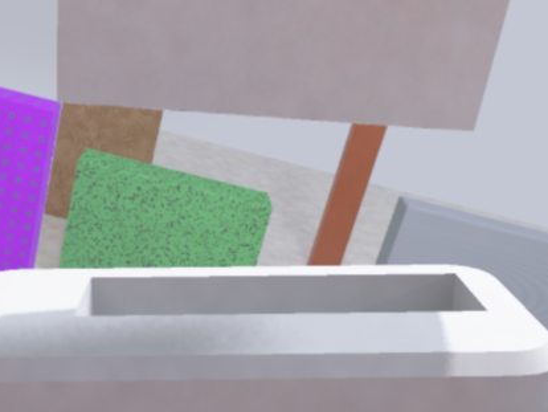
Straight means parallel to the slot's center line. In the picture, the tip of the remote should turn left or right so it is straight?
right
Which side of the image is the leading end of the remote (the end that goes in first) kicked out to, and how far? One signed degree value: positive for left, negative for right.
7.5°
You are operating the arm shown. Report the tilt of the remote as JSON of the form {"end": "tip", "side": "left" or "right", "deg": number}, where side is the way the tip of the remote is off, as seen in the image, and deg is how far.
{"end": "tip", "side": "left", "deg": 7.5}
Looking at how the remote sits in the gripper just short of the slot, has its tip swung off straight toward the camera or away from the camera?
Its tip has swung 7.0° away from the camera.
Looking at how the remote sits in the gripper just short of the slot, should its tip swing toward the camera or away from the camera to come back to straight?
Its tip should swing 7.0° toward the camera.
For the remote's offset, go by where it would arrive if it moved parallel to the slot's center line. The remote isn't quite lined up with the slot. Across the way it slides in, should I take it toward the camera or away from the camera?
toward
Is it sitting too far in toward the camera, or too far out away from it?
Too far out away from it
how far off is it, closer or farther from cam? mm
farther, 2.3 mm
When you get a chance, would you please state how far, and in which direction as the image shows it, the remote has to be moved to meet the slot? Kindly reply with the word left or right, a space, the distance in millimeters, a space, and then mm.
right 1.8 mm
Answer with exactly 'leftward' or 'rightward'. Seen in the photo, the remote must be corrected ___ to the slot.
rightward
